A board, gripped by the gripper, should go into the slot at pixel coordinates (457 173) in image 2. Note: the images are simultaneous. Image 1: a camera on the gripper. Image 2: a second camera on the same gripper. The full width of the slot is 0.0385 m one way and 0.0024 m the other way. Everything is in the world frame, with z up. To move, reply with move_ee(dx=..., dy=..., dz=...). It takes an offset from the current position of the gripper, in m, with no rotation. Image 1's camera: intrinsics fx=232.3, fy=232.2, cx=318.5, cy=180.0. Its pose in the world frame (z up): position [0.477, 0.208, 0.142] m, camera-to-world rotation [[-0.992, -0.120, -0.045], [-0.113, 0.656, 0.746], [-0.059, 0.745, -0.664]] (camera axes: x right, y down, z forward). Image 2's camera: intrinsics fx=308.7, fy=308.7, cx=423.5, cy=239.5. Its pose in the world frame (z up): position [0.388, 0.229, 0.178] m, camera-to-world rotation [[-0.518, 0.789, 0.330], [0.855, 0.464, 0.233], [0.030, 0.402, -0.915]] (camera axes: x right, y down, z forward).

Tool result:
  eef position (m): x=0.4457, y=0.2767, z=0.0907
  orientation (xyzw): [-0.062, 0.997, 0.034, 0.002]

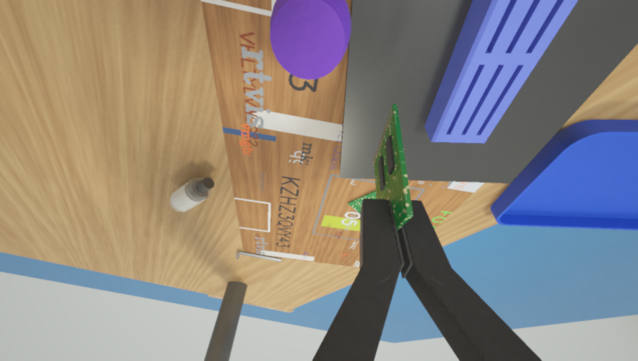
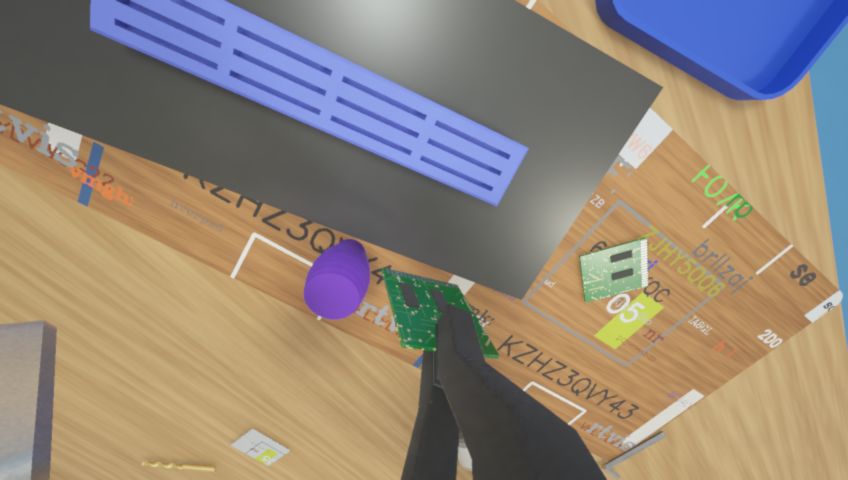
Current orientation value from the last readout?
[-0.062, 0.997, 0.034, 0.002]
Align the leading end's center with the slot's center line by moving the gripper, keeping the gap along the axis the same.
move_ee(dx=-0.0436, dy=-0.0052, dz=0.0000)
